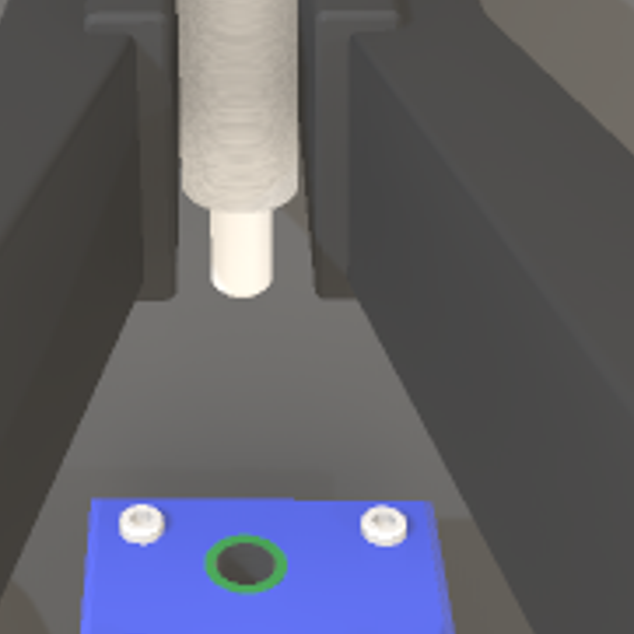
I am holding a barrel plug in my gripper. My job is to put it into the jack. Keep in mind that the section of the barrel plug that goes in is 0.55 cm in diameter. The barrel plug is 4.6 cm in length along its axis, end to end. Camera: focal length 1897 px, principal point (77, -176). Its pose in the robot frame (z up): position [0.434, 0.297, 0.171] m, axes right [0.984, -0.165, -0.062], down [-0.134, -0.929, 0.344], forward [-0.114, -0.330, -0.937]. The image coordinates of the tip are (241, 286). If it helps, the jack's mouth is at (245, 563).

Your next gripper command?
It's lined up and straight, so slide it straight in.
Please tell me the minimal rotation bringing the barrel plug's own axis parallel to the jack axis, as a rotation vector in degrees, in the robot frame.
[0, 0, 0]
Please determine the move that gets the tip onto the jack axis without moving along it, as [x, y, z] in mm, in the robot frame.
[0.0, 0.0, -0.1]
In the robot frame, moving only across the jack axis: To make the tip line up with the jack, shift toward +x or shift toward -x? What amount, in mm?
0 mm
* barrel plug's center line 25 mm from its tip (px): (238, 44)
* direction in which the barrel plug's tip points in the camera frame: [0.04, 0.94, 0.34]
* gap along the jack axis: 32 mm
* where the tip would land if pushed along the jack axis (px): (245, 564)
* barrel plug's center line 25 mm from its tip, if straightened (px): (238, 44)
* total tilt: 0°
